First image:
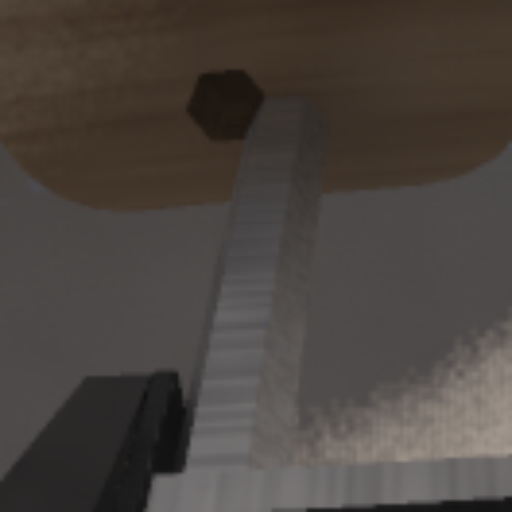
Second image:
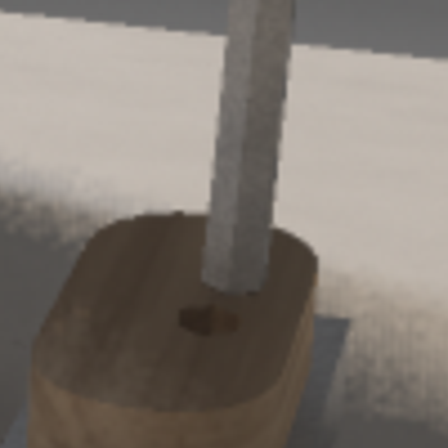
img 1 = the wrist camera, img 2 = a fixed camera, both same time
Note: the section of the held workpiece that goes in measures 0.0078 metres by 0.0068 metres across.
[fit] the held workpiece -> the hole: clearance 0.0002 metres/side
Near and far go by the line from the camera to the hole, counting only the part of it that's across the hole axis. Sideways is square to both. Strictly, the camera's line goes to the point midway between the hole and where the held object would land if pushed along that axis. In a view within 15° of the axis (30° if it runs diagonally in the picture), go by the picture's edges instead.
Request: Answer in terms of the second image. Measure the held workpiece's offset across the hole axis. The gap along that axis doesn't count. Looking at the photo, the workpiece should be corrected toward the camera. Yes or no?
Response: Yes

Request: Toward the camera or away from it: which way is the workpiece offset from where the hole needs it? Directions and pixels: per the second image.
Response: Away

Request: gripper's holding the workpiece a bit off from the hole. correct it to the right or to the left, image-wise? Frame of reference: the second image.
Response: to the left

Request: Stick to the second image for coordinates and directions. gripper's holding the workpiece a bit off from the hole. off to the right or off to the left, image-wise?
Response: to the right

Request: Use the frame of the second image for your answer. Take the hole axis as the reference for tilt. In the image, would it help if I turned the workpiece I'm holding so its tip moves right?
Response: Yes
